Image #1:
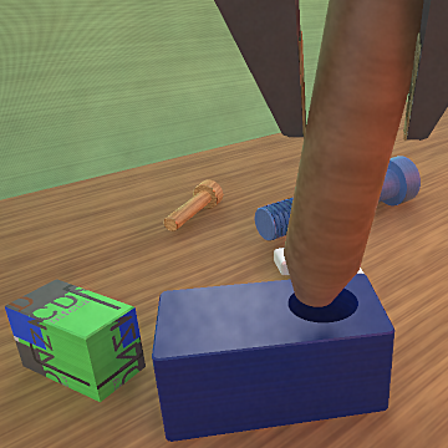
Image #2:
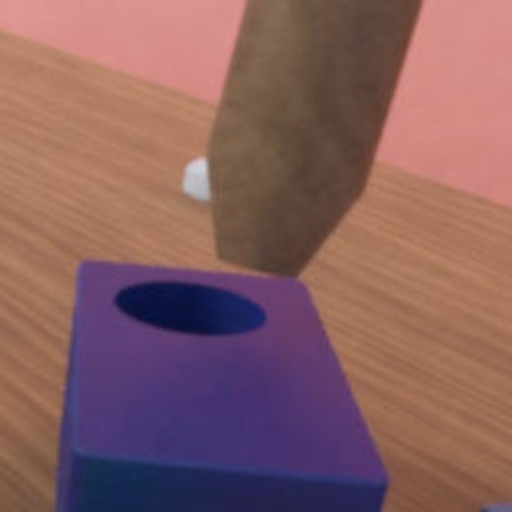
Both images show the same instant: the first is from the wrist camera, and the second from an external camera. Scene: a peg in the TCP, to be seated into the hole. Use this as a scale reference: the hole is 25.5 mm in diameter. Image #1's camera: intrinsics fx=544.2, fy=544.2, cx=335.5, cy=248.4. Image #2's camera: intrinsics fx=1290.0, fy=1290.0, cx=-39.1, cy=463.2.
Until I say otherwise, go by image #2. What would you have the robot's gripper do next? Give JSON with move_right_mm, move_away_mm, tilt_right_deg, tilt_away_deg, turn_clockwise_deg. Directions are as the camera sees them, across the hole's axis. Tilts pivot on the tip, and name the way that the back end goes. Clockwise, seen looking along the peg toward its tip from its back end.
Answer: {"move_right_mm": -9.6, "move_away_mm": 3.7, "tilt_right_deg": -6, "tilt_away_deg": -10, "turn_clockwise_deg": 0}
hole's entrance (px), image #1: (323, 302)
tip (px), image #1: (313, 294)
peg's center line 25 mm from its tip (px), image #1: (328, 231)
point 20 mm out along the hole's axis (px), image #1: (323, 253)
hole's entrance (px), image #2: (189, 307)
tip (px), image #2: (257, 266)
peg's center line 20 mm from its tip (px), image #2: (293, 140)
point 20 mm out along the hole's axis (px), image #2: (208, 189)
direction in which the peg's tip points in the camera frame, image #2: [-0.21, 0.92, 0.32]
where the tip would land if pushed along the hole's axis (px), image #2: (246, 323)
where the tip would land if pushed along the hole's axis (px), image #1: (313, 317)
